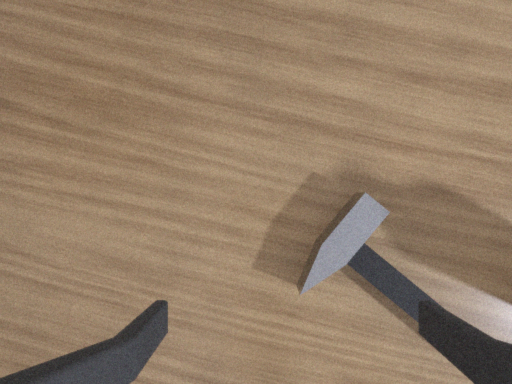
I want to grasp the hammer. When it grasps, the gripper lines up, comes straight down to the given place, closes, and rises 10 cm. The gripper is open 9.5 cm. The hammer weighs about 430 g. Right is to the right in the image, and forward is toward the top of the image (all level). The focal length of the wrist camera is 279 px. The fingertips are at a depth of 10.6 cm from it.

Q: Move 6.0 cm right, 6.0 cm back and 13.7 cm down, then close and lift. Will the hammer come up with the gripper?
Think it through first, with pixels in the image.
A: Open fingertips: (290, 315) and (400, 316)
Their height above the table: 1.1 cm
Way in: a finger hits the hammer at (410, 312).
Answer: No

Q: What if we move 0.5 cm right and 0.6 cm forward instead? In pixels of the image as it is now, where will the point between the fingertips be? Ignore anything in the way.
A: (304, 302)

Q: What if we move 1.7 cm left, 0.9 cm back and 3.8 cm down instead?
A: (250, 301)

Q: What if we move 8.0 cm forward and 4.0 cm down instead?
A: (284, 129)

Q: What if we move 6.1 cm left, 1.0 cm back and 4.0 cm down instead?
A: (169, 299)

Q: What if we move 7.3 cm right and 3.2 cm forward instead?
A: (488, 235)

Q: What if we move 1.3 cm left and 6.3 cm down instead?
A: (260, 271)
